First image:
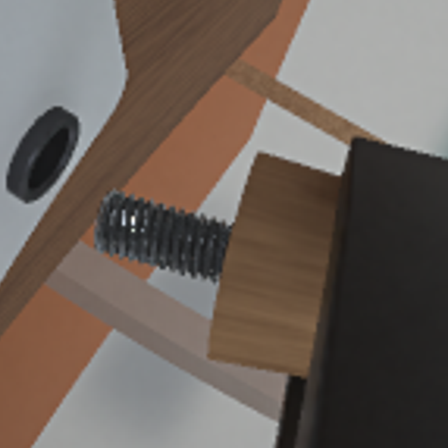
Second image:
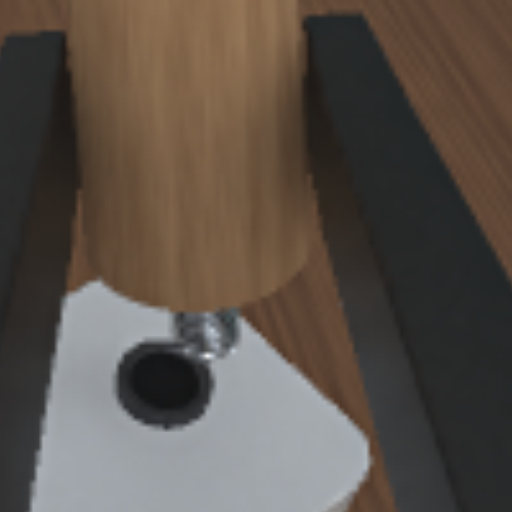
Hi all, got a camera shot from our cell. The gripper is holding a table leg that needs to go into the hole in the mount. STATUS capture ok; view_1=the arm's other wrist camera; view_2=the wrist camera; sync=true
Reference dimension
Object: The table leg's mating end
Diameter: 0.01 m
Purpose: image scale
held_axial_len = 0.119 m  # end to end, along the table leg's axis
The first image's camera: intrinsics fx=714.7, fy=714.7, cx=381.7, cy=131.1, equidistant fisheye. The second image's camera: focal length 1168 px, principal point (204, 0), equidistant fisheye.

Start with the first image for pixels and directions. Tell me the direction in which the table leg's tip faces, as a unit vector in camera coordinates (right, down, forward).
[-0.97, -0.24, -0.09]

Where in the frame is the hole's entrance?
(52, 160)

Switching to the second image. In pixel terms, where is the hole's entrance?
(165, 377)

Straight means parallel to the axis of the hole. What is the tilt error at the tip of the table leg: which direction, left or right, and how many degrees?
Right, 14°

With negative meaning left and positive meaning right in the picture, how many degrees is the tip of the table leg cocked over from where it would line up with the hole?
14°

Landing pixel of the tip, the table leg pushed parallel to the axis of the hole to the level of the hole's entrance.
(194, 378)

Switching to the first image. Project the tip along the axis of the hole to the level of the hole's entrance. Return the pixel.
(46, 182)

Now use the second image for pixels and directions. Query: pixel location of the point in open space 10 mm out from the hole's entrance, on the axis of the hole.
(175, 340)

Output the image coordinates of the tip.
(206, 338)

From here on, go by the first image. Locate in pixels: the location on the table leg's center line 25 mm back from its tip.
(265, 263)

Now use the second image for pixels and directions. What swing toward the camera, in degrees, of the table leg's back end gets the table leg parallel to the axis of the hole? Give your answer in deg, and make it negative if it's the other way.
+6

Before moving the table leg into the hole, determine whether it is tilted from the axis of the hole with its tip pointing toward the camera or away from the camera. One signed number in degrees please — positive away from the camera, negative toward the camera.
-6

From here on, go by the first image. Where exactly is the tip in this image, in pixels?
(104, 220)

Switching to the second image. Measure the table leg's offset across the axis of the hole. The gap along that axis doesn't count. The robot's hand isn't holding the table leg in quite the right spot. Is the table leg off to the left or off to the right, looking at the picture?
It's off to the right.

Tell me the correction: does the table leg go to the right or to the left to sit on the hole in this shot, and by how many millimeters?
To the left, 4.2 millimeters
